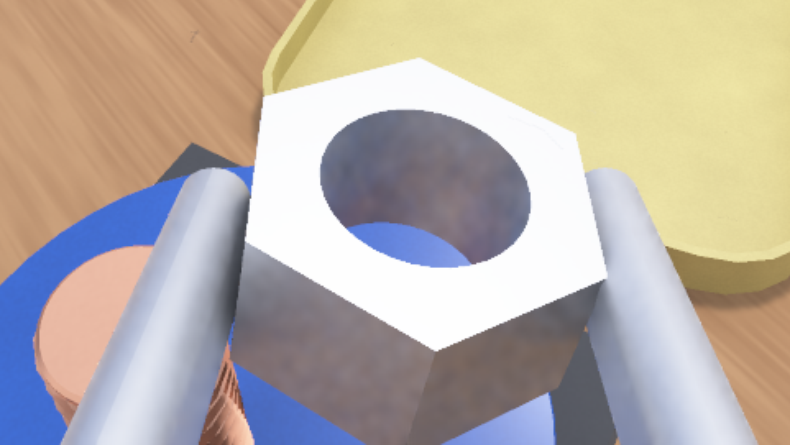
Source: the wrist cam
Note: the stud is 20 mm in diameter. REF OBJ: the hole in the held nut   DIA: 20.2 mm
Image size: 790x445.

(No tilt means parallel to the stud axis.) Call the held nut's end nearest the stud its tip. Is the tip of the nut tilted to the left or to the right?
The tip is tilted to the left.
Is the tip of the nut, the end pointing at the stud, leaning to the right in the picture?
No
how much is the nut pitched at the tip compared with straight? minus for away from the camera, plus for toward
+5°
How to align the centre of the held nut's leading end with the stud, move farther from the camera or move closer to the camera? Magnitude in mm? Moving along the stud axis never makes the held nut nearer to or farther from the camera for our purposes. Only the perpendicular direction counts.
Farther, 8.3 mm
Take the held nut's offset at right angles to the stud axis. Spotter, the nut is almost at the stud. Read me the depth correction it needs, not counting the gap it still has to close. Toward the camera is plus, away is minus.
-8.3 mm
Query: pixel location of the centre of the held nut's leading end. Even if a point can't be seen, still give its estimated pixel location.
[394, 297]
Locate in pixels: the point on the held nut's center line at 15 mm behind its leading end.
[422, 196]
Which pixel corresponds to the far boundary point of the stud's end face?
[119, 249]
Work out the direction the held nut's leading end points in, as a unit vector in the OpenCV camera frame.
[-0.18, 0.80, 0.58]
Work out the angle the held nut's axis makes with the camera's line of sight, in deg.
39°
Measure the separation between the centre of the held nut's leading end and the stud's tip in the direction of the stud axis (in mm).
5.4 mm
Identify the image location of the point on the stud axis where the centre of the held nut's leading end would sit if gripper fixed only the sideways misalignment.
[116, 293]
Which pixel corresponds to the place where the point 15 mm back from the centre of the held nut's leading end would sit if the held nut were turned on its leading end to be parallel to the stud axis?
[393, 213]
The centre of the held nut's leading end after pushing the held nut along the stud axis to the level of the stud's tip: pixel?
[395, 323]
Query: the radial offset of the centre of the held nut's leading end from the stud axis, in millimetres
28.9 mm
